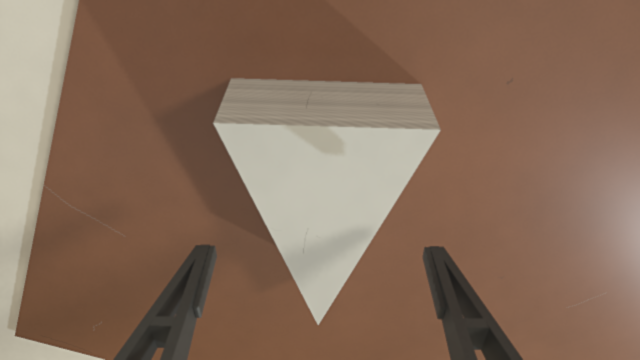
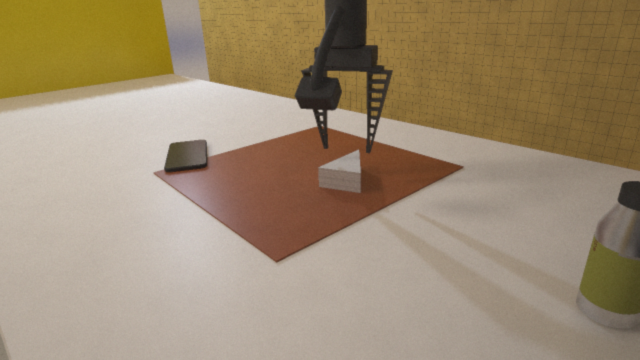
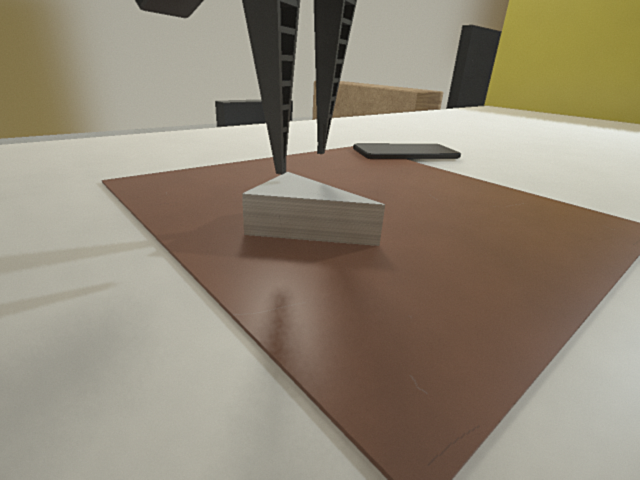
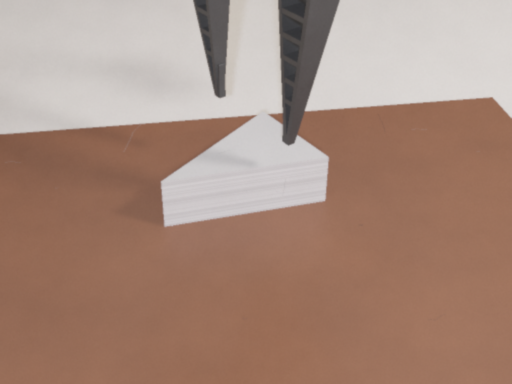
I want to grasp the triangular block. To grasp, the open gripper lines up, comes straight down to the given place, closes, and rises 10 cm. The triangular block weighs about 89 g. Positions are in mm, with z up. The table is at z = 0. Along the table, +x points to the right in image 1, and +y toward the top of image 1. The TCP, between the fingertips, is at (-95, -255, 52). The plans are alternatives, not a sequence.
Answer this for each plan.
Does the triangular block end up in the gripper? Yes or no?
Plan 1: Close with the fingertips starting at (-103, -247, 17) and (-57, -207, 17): No
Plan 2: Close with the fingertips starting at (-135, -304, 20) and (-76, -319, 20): Yes
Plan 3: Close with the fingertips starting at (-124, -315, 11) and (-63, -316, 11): Yes
